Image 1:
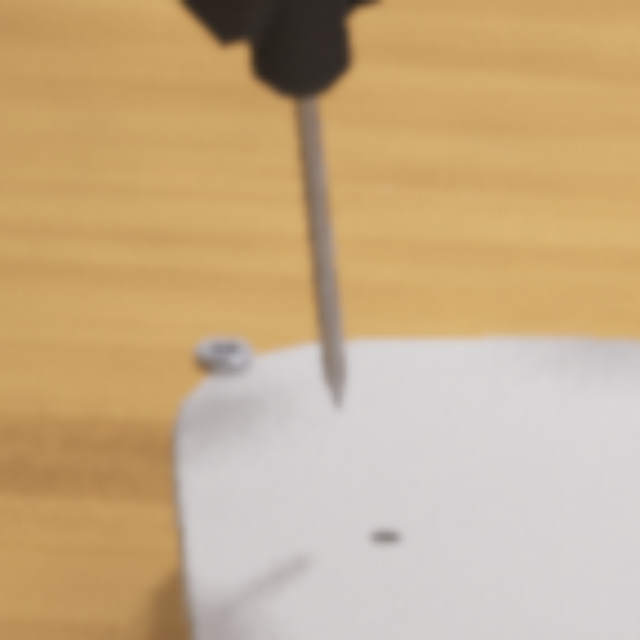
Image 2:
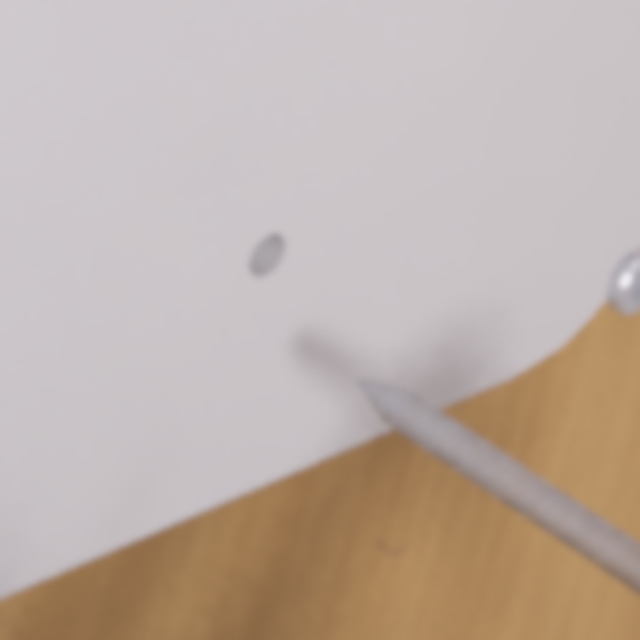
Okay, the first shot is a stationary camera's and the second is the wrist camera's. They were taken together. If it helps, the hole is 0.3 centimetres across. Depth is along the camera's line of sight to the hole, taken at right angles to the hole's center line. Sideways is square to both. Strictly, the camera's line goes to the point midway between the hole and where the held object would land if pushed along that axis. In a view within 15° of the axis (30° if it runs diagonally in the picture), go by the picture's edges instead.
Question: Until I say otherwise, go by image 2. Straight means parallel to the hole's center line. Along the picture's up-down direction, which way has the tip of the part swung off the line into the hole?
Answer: Upward
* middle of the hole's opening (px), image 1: (385, 537)
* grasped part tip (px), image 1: (339, 410)
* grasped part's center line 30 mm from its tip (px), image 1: (305, 94)
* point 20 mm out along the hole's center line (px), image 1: (388, 333)
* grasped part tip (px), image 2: (358, 380)
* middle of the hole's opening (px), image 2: (267, 255)
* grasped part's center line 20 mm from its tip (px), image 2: (586, 533)
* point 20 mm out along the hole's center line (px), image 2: (491, 353)
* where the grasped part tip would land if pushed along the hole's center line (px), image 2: (232, 321)
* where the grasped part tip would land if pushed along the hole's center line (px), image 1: (337, 527)

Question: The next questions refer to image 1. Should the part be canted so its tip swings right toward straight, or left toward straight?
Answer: Left
